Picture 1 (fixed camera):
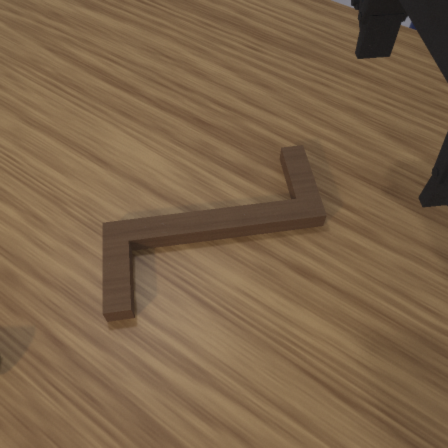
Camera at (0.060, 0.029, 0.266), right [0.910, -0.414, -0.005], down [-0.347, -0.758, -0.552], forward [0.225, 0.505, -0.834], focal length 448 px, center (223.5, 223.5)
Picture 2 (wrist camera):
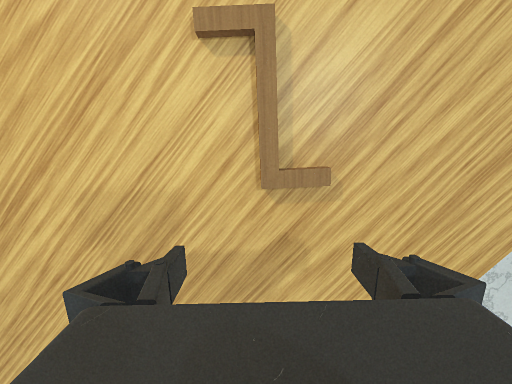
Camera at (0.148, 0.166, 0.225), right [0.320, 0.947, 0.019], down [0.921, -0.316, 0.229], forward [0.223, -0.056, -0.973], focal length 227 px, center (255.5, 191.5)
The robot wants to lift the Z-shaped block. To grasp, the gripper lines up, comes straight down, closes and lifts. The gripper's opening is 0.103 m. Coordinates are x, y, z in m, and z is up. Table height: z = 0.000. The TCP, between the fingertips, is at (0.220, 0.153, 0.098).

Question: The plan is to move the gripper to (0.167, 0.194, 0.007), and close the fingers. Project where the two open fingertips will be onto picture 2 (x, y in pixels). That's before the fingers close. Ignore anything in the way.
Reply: (232, 149) and (340, 147)

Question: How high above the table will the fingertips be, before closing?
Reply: 0.007 m

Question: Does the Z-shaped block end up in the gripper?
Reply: Yes.
